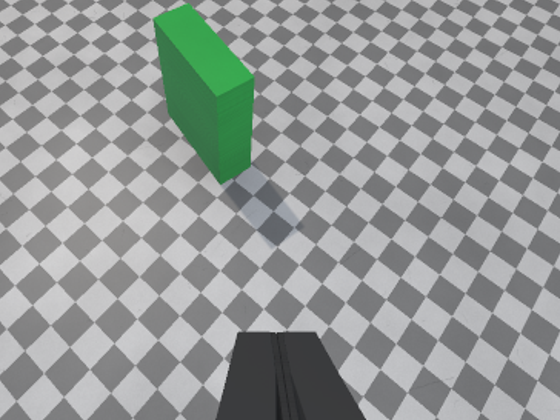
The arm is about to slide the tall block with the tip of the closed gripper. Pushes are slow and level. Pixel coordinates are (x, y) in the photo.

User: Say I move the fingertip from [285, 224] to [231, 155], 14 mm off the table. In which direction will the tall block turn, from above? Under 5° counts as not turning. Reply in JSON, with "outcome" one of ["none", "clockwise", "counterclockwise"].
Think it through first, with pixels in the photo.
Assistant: In the photo, it goes mostly up.
The center of mass is at [205, 98]. Projected to the push's height, it's at [207, 126].
The push's line passes through the center of mass.
Pushing up, through the center of mass, slides it with almost no turn.
Answer: {"outcome": "none"}
